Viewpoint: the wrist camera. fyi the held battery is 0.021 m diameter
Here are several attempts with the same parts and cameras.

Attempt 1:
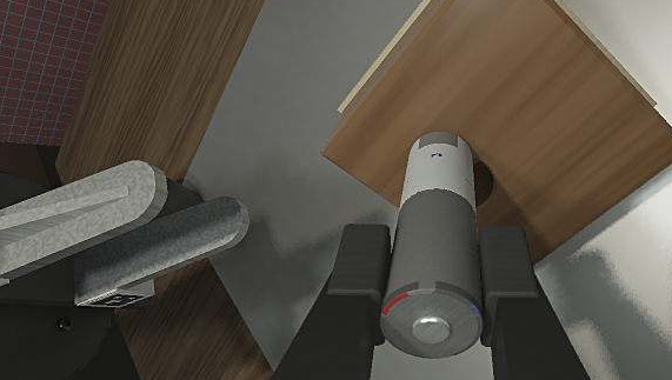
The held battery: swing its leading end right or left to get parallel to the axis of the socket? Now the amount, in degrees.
0°
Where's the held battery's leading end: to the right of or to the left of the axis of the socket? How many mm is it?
Left, 7.7 mm
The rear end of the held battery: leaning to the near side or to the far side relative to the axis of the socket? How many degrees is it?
0°
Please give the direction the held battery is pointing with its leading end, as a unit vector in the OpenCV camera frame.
[0.03, -0.56, 0.83]

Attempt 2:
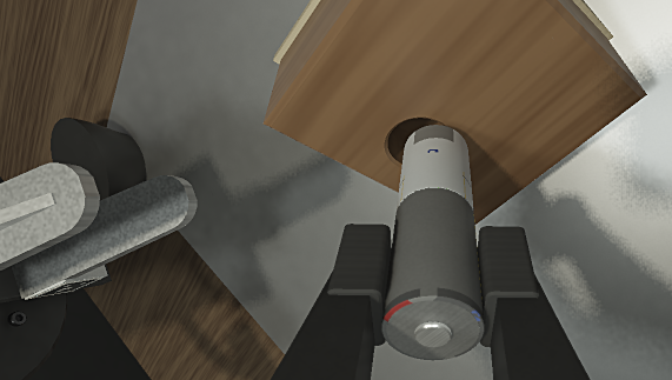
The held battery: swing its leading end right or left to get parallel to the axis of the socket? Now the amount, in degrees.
Left, 5°
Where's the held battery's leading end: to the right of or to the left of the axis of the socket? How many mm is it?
Right, 5.2 mm
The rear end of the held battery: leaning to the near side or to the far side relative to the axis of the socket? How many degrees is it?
Near side, 10°
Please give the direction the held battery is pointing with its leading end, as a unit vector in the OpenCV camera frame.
[0.00, -0.61, 0.79]

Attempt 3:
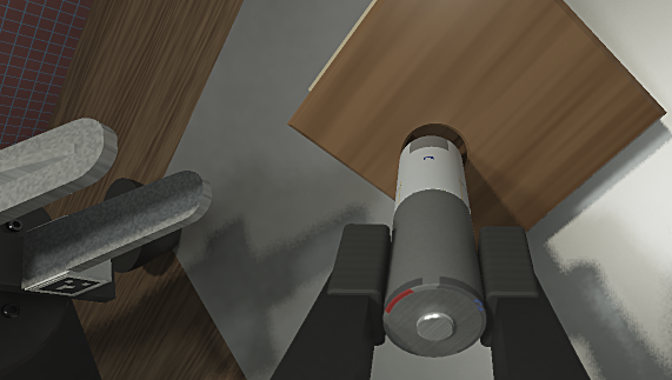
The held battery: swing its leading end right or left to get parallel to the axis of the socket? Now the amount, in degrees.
Right, 2°
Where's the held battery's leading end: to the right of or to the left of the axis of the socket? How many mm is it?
Left, 1.5 mm
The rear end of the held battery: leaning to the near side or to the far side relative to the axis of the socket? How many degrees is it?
Far side, 1°
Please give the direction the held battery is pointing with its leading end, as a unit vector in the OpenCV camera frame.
[-0.03, -0.53, 0.85]

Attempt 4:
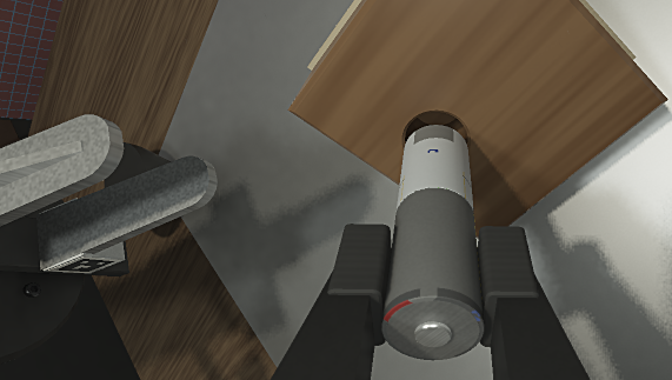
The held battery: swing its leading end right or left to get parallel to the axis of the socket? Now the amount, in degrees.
0°
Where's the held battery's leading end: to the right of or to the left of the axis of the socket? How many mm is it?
0.0 mm
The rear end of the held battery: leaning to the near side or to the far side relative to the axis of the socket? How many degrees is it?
0°
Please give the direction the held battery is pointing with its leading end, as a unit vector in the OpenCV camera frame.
[0.00, -0.61, 0.79]

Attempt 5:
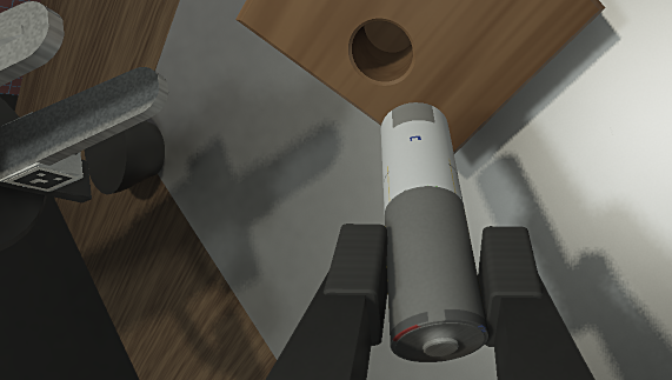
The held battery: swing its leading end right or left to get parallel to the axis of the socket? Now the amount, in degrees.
Right, 9°
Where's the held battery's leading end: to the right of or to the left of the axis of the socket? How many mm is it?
Right, 15.1 mm
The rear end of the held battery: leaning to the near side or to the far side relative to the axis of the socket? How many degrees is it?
Far side, 10°
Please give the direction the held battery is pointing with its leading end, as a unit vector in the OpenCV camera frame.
[-0.12, -0.75, 0.65]

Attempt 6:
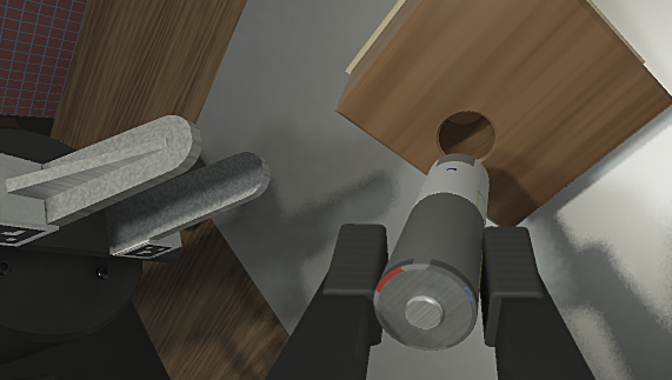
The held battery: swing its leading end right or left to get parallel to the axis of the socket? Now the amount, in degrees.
Left, 6°
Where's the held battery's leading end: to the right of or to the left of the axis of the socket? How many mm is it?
Left, 4.2 mm
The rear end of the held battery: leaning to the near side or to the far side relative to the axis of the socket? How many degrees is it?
Near side, 14°
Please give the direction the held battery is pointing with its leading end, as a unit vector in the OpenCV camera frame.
[0.13, -0.40, 0.91]
